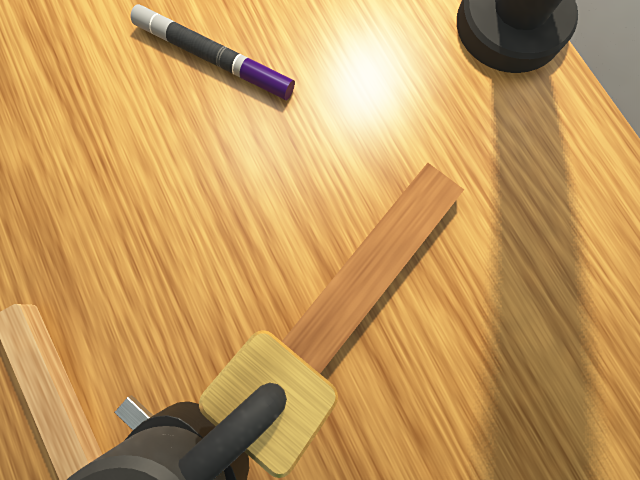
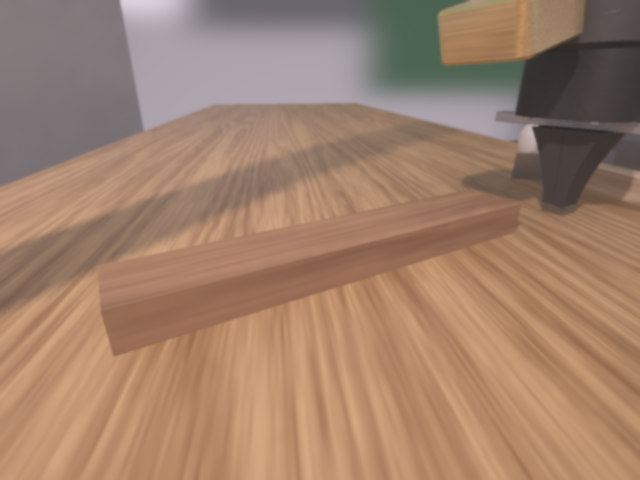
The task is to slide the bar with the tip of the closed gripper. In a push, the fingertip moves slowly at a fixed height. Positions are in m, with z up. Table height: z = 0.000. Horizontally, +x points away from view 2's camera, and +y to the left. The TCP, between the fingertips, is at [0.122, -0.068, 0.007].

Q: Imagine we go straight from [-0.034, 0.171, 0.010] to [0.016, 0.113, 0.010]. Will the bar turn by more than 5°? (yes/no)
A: no
